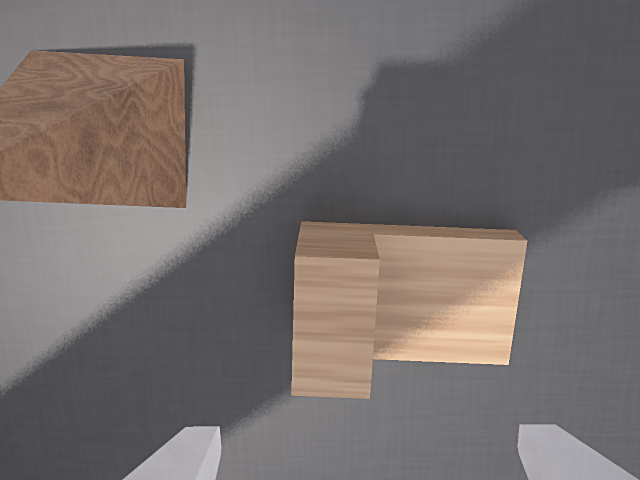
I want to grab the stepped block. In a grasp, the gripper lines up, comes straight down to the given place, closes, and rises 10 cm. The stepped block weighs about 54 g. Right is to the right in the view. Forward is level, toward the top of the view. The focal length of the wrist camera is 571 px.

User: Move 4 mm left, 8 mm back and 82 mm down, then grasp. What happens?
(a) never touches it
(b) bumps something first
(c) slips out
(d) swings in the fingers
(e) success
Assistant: e
